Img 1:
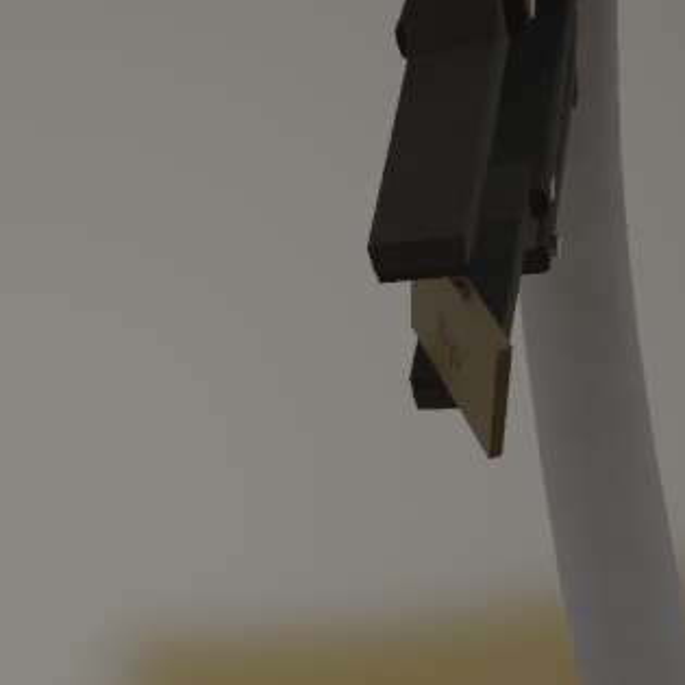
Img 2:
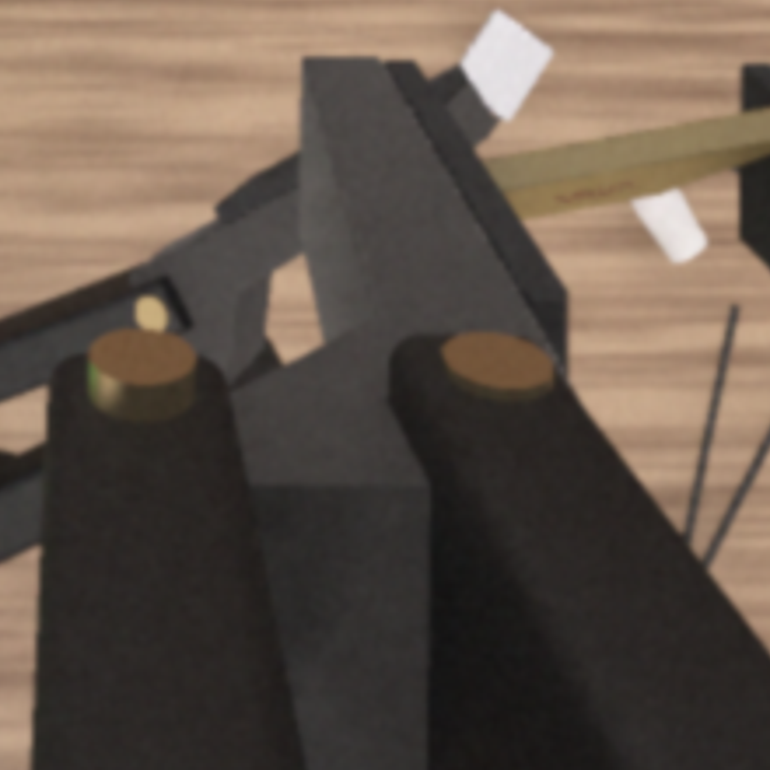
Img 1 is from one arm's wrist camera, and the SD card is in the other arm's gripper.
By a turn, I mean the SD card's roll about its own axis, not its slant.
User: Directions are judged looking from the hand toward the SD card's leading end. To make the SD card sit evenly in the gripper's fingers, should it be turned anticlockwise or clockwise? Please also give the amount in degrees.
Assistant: clockwise, 10 degrees

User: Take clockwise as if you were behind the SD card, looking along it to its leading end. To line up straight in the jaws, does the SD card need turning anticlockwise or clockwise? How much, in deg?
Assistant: clockwise, 10 degrees

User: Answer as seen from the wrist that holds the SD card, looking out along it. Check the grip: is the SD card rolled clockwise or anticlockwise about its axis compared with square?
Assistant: anticlockwise

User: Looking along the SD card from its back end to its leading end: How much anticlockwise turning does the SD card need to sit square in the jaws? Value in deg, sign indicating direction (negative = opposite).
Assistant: -10
